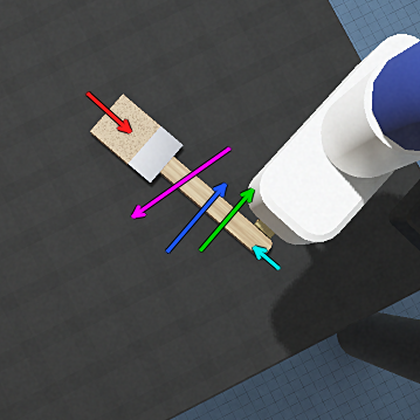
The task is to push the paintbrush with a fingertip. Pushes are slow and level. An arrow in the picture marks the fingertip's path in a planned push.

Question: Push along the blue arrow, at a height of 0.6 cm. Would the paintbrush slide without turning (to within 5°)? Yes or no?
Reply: No
